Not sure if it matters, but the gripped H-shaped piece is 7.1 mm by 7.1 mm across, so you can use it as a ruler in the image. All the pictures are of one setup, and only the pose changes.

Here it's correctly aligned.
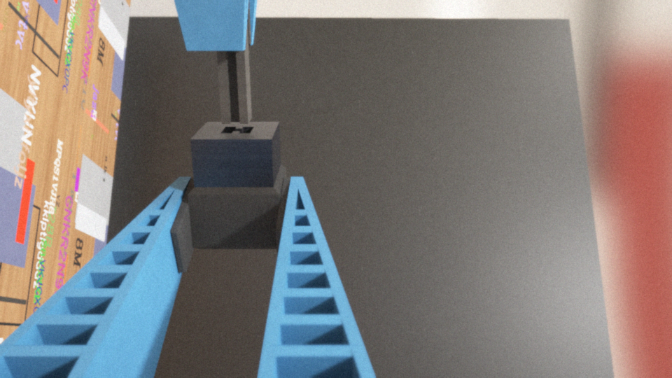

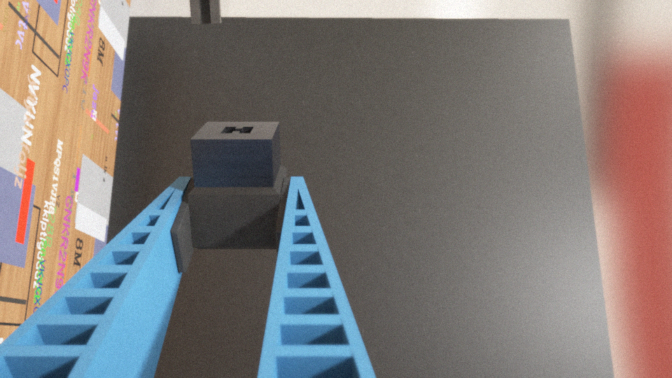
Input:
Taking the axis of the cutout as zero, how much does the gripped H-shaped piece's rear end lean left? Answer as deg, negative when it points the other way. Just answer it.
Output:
0
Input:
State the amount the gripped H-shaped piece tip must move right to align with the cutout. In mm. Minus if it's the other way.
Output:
+6.2
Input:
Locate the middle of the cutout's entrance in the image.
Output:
(237, 129)

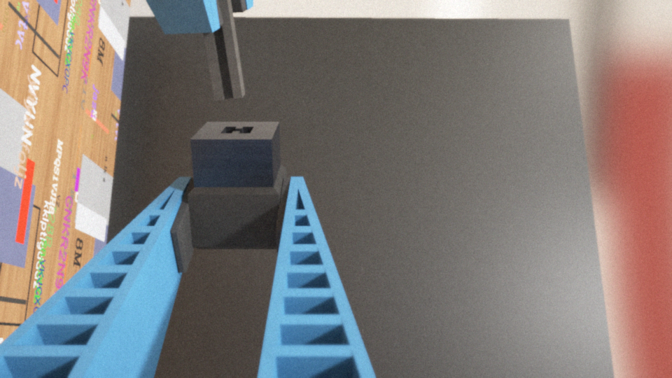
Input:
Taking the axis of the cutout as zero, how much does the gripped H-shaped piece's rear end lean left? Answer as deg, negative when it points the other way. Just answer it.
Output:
+6
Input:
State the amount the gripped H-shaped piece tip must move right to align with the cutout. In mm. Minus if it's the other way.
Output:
+1.4
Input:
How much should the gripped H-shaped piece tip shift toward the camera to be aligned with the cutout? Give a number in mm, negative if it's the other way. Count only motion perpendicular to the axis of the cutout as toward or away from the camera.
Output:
-3.7
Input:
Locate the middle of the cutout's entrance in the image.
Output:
(237, 129)

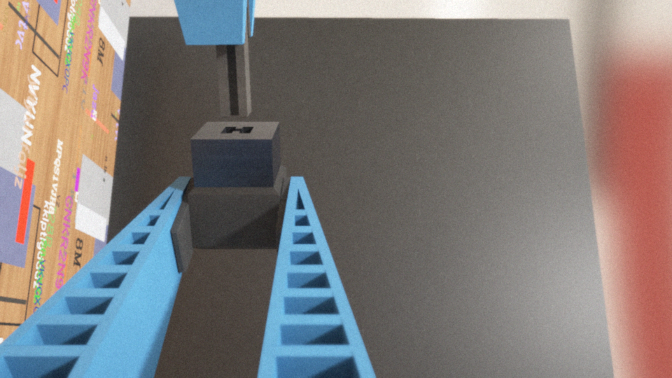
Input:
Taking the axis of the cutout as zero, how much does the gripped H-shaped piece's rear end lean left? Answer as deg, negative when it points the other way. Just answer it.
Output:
0
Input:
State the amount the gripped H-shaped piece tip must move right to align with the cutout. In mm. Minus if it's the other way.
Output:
+0.1
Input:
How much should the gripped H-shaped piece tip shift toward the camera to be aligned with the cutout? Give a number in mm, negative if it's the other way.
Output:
-0.1
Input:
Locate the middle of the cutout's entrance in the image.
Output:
(237, 129)

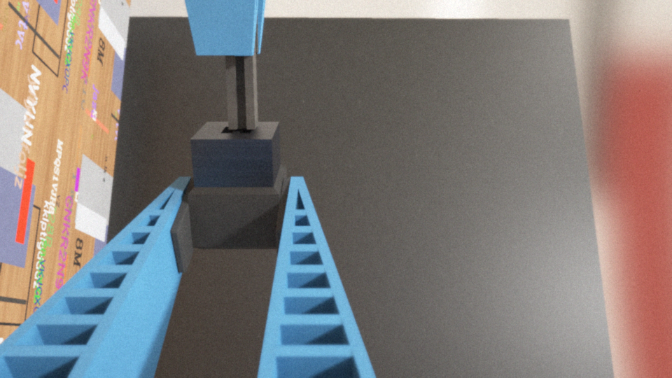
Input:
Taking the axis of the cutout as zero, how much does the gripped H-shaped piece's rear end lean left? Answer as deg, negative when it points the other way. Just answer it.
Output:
-1
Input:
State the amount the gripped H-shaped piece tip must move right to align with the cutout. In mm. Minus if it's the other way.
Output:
-1.7
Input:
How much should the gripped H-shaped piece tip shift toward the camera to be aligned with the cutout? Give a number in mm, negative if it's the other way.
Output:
+0.7
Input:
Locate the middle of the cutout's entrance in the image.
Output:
(237, 129)

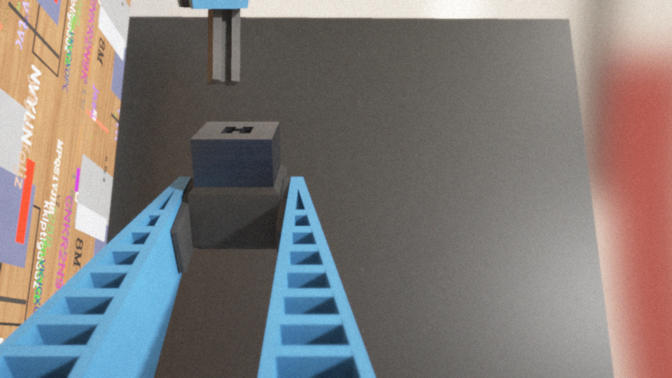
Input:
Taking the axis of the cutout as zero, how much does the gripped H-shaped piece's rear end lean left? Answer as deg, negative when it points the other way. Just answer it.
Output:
-4
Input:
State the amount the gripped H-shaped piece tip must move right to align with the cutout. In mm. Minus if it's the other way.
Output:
+3.0
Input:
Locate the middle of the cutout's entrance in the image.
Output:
(237, 129)

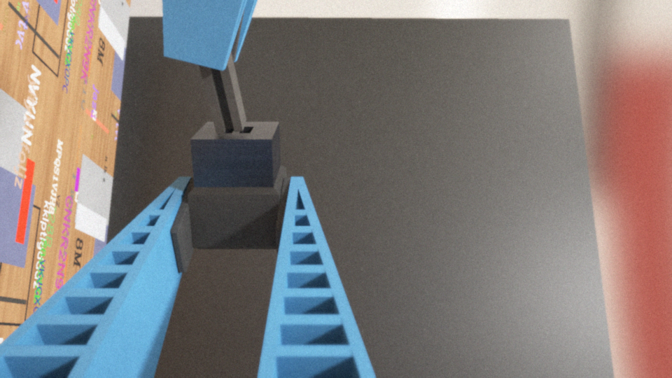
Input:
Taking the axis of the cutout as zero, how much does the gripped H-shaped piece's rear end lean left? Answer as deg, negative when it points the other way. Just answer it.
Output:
+9
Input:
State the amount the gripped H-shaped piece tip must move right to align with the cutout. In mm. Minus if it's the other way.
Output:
+1.5
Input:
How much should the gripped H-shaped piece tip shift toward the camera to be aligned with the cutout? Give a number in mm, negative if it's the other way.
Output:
-2.1
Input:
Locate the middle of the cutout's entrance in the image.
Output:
(237, 129)

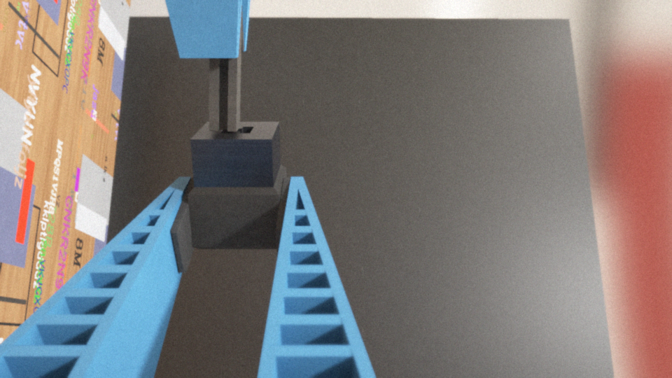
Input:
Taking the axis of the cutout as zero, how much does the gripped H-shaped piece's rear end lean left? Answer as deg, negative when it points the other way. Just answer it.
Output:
-4
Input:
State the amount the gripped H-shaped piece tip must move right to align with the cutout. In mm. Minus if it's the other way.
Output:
+3.4
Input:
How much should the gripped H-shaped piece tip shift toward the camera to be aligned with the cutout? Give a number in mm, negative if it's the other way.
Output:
-1.6
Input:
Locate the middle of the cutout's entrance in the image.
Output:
(237, 129)
